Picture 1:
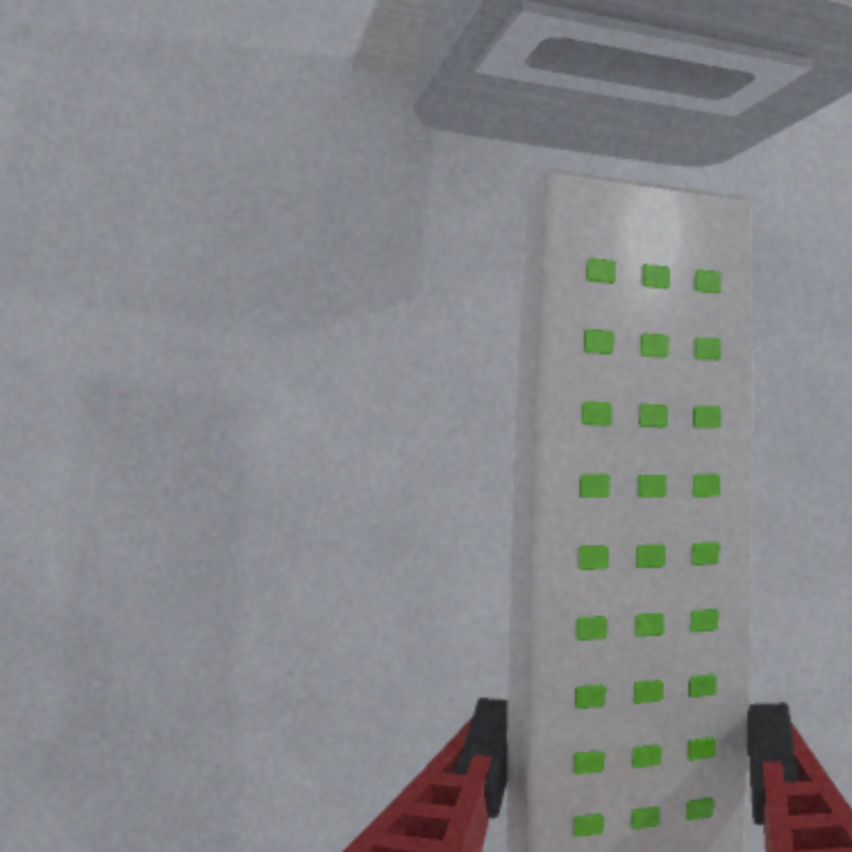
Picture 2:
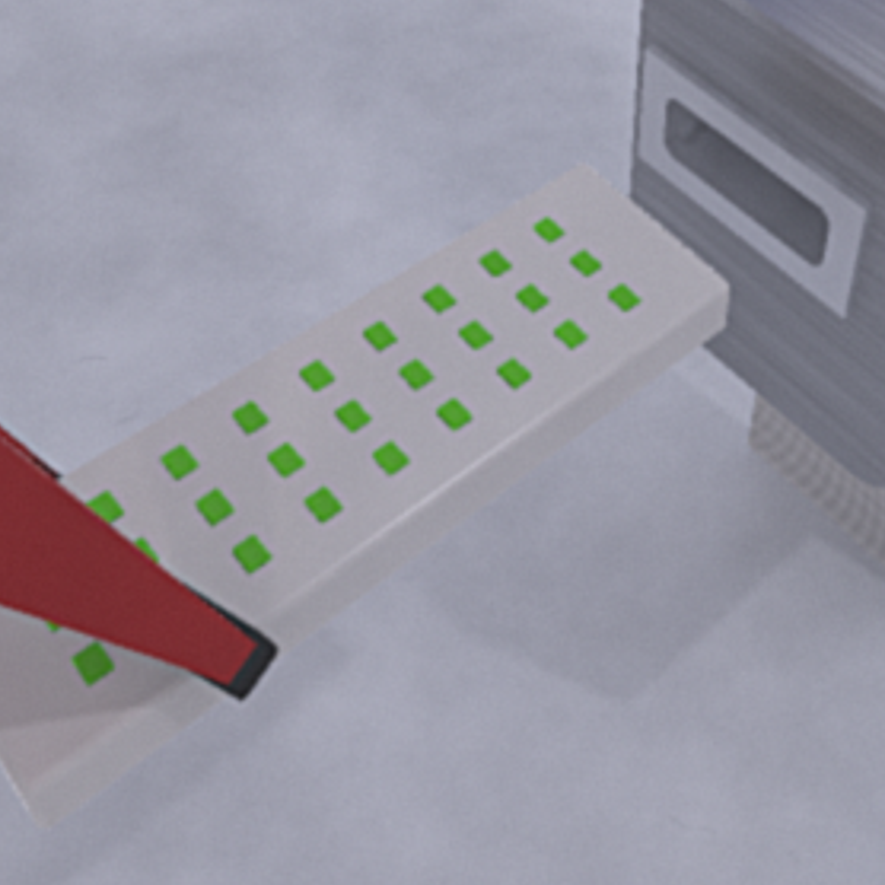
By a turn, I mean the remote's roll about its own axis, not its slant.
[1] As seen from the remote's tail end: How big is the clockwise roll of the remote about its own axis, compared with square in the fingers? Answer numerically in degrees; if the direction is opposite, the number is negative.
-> 28.1
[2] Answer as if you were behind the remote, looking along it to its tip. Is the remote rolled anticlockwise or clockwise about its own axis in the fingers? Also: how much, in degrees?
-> clockwise, 28.1°
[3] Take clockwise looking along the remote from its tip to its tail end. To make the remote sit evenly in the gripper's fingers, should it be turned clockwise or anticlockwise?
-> clockwise
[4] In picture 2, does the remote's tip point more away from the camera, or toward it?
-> away
